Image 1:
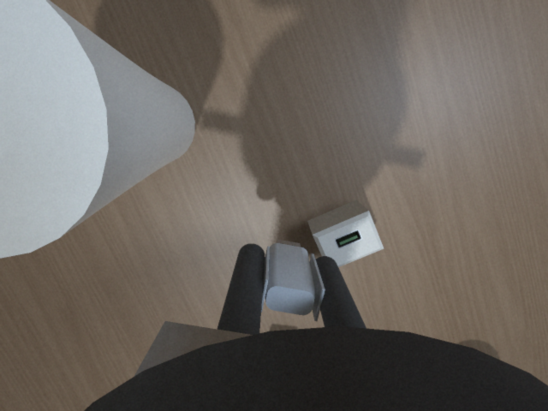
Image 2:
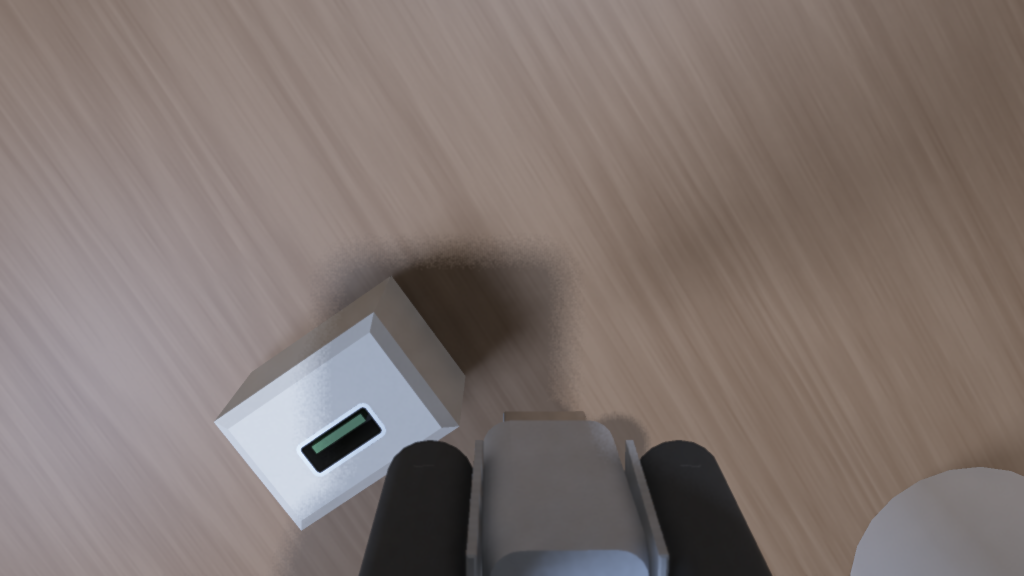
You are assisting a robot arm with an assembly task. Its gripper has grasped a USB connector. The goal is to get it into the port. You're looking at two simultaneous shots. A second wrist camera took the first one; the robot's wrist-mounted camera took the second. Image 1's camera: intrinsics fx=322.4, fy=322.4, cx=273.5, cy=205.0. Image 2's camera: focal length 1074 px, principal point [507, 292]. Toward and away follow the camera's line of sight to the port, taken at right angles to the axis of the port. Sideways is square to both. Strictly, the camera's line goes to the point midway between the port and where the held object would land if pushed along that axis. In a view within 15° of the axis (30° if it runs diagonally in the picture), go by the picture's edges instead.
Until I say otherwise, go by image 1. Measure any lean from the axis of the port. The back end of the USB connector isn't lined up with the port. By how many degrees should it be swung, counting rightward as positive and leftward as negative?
+2°

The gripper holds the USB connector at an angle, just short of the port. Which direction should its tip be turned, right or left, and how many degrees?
Left, 2 degrees

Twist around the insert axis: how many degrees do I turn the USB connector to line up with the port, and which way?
35°, counterclockwise

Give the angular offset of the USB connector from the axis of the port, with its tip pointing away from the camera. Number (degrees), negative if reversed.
0

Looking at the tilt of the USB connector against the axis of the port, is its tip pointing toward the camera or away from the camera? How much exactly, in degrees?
0°

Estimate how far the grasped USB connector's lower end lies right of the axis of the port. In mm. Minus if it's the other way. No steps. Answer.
-29.6
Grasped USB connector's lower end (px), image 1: [287, 245]
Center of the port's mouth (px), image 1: [348, 239]
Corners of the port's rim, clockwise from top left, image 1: [335, 239], [357, 230], [361, 238], [338, 248]
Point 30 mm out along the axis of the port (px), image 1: [364, 262]
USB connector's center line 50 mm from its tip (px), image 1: [289, 299]
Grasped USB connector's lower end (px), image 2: [543, 425]
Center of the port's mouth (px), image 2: [341, 440]
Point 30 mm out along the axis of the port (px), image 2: [306, 525]
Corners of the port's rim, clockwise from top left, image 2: [299, 449], [363, 405], [383, 431], [318, 474]
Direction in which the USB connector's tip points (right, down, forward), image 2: [-0.02, -0.21, 0.98]
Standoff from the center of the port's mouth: 8.9 mm
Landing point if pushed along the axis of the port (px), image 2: [542, 405]
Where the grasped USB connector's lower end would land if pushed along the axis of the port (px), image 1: [286, 239]
